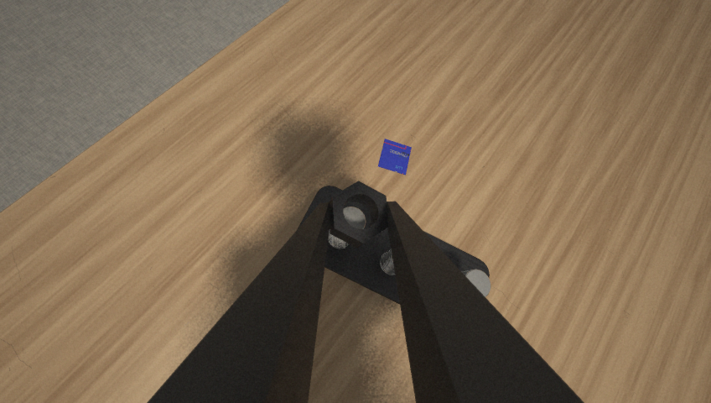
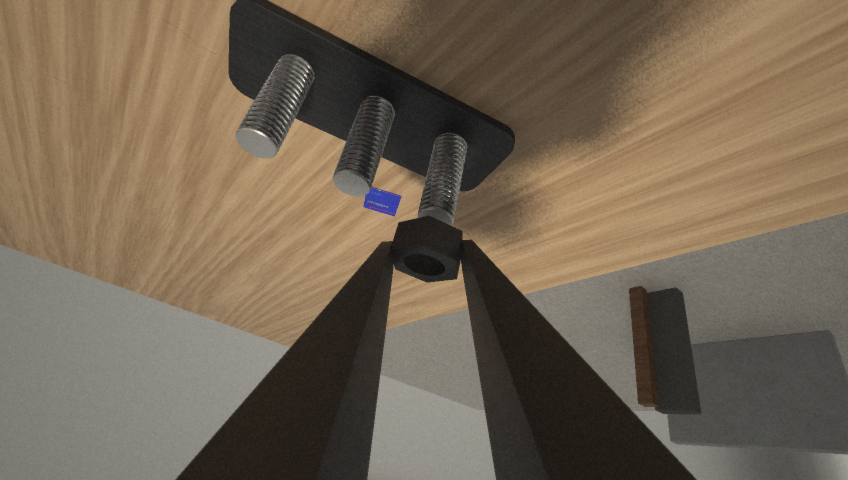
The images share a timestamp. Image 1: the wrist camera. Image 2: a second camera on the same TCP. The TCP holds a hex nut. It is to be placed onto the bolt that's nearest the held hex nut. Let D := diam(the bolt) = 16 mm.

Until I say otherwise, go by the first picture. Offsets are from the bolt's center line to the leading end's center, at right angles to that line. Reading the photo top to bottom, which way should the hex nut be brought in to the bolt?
Toward the top
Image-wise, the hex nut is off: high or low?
Low
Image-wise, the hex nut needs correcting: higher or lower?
Higher
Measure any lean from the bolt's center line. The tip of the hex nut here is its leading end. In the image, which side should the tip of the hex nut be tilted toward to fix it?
Right
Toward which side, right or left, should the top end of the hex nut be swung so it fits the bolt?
left
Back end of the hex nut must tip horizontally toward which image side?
Left
